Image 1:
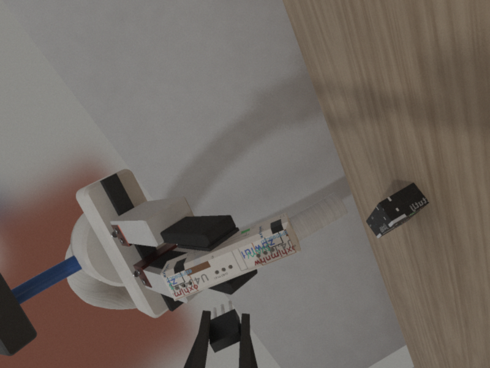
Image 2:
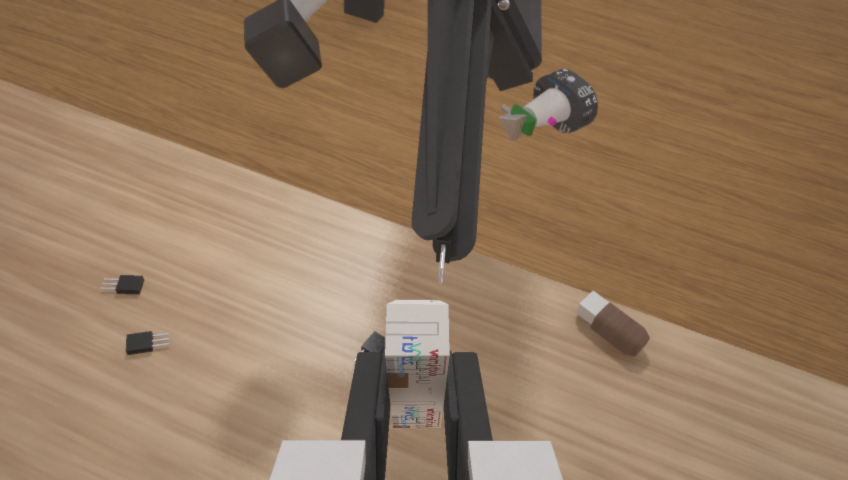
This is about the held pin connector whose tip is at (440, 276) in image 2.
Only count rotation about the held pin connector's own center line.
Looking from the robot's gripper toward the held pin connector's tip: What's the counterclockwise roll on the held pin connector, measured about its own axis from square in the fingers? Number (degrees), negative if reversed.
28.3
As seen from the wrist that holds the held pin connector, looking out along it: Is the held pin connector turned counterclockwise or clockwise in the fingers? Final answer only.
counterclockwise
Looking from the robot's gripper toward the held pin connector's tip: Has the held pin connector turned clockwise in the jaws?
no
